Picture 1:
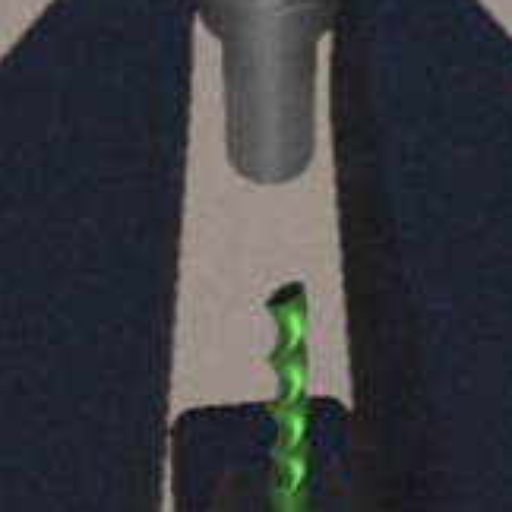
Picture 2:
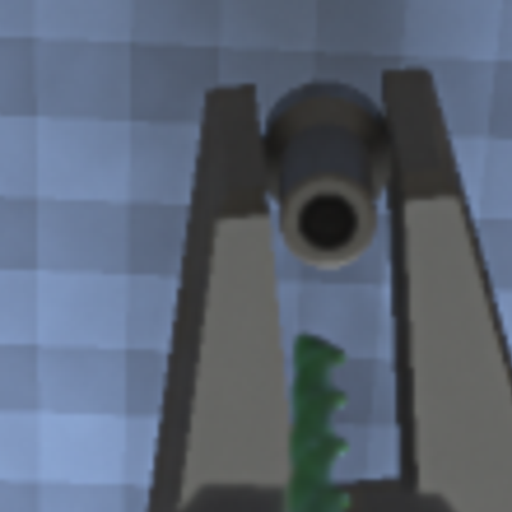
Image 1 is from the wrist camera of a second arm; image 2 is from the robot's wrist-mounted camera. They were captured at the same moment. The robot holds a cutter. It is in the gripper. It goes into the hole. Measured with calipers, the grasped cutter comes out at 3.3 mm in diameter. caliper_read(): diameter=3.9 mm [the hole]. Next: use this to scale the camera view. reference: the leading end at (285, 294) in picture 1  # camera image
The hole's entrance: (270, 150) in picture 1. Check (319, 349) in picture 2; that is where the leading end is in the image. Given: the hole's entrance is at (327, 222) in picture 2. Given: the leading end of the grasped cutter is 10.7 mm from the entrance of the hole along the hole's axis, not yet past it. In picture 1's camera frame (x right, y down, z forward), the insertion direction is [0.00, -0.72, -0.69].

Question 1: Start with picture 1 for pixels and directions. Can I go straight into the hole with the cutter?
No. Shift the cutter 1.0 mm left and 5.1 mm to the far side. Then guide it straight in.
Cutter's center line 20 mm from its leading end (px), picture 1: (287, 419)
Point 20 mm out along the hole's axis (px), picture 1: (272, 298)
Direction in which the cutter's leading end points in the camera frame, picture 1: [0.00, -0.71, -0.70]
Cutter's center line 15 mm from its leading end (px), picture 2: (318, 430)
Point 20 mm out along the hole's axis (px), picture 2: (330, 313)
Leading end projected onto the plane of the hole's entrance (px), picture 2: (318, 298)
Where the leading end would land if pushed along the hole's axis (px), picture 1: (285, 212)
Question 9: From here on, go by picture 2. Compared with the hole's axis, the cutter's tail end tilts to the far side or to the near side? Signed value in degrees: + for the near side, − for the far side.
1
